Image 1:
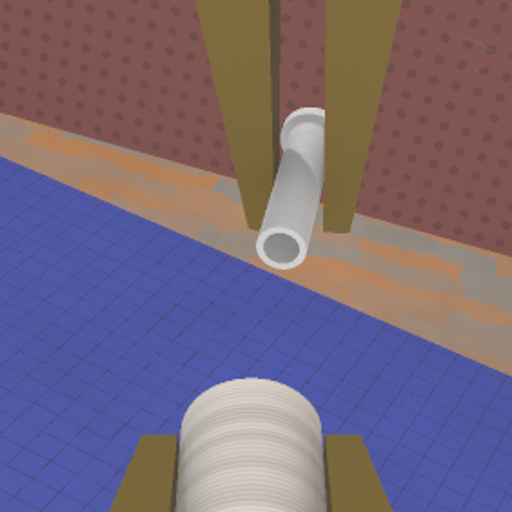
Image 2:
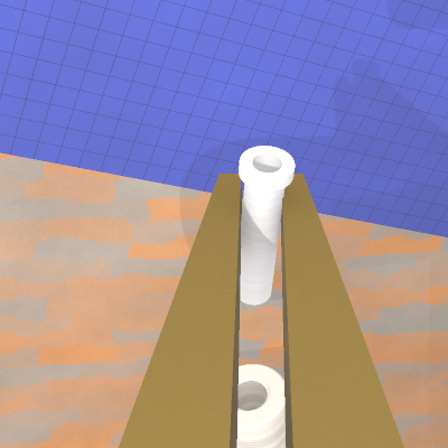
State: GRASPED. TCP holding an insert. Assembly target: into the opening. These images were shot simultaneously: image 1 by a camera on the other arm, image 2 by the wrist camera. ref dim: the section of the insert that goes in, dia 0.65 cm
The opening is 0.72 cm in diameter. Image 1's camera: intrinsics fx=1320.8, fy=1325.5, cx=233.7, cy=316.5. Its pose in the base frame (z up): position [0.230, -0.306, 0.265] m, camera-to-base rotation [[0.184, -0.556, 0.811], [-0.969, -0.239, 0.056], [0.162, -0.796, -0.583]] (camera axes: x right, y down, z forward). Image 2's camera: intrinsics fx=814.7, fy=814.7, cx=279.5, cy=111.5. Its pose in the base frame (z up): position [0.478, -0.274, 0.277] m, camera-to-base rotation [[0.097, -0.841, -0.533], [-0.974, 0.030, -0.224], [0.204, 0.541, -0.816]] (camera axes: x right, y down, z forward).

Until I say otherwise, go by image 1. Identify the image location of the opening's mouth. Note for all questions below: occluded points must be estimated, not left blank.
(251, 432)
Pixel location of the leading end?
(281, 248)
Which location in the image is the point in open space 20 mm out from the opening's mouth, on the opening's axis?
(251, 326)
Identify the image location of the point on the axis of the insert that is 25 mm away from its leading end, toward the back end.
(308, 149)
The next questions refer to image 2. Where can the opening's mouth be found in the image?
(249, 393)
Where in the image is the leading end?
(253, 290)
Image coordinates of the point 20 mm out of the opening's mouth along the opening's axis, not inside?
(239, 325)
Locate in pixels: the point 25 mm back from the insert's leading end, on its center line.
(264, 184)
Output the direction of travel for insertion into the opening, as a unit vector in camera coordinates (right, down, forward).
[0.08, 0.84, 0.54]
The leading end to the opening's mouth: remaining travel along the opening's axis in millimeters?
32 mm
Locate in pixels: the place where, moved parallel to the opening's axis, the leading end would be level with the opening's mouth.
(268, 406)
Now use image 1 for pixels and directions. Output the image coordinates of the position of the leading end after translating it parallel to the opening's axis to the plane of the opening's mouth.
(286, 406)
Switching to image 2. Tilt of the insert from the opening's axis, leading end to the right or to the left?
Left
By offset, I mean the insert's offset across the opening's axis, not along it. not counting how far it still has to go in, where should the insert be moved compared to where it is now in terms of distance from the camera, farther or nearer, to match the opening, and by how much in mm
farther, 4 mm
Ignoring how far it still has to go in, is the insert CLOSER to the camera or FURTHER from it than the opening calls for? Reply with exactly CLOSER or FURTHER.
CLOSER
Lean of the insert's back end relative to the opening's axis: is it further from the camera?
No
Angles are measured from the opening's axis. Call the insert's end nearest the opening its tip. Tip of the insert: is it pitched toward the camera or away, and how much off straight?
Away, 4°
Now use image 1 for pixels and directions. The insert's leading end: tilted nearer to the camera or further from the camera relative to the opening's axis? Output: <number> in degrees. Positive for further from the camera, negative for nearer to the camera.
3
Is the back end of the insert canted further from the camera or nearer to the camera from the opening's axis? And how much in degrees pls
Nearer, 3 degrees
